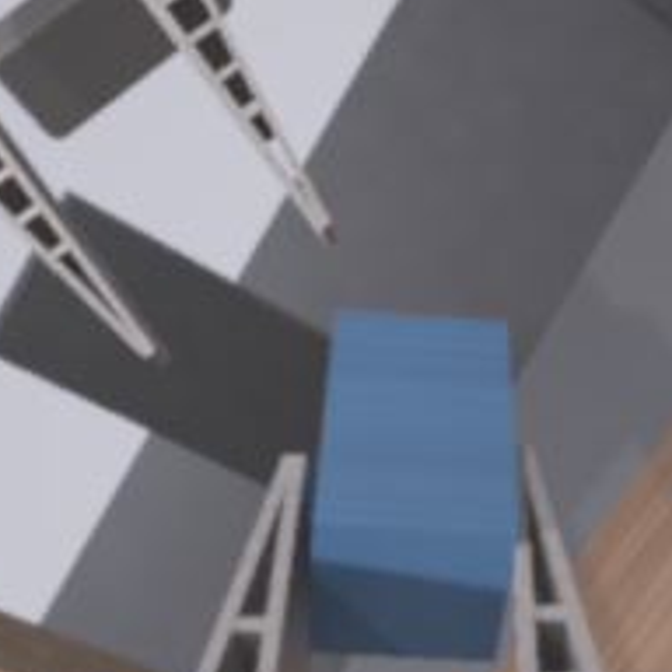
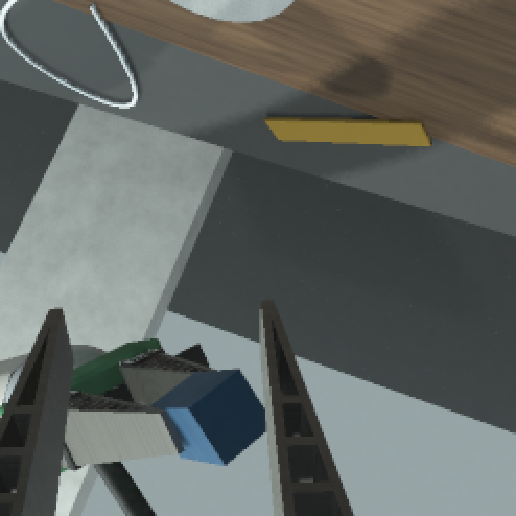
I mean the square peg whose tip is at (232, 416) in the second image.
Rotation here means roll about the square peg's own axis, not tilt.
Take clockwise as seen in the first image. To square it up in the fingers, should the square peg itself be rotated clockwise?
no
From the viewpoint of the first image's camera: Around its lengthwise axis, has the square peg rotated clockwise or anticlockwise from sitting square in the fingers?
clockwise
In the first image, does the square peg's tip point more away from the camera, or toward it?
away
